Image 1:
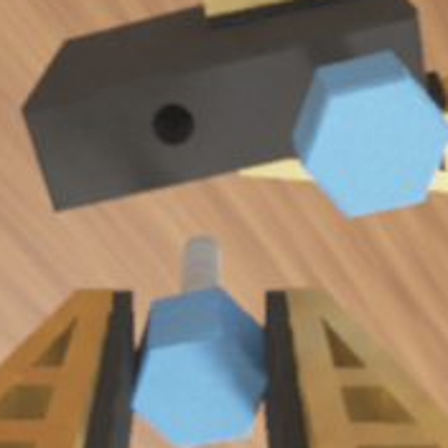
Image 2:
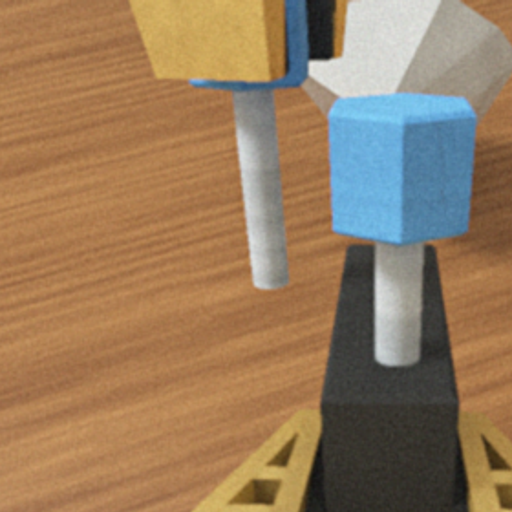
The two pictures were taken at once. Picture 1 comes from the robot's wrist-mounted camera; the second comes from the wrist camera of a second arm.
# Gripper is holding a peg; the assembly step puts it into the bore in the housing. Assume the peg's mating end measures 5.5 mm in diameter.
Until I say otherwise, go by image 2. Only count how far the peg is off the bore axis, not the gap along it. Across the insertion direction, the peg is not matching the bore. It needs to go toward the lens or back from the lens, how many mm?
Toward the lens, 2 mm.
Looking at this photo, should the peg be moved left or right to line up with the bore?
It should be moved right.
